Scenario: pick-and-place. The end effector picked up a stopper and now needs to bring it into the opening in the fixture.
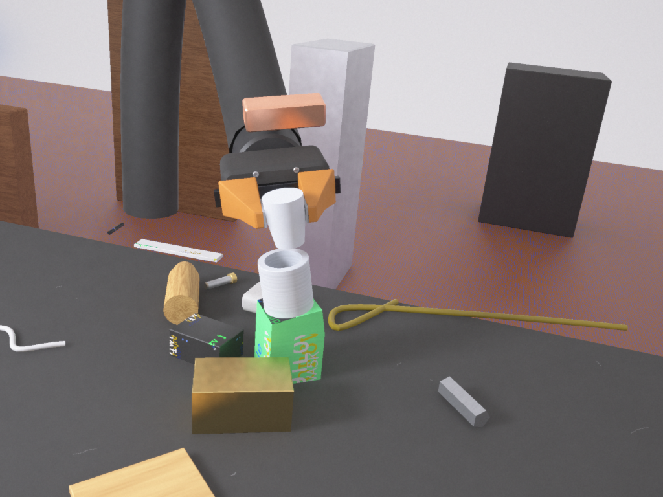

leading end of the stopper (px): (290, 242)
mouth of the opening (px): (283, 259)
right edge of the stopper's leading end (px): (304, 240)
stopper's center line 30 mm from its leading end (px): (284, 207)
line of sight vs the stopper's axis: 65°
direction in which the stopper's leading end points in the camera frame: [0.11, 0.89, 0.45]
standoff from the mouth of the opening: 12 mm
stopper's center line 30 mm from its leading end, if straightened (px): (285, 207)

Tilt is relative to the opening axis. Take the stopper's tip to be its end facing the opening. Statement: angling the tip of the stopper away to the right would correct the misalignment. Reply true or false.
false

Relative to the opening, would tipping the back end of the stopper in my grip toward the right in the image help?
Yes

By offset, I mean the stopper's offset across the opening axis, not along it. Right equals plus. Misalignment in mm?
7 mm

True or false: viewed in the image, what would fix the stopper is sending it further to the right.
False
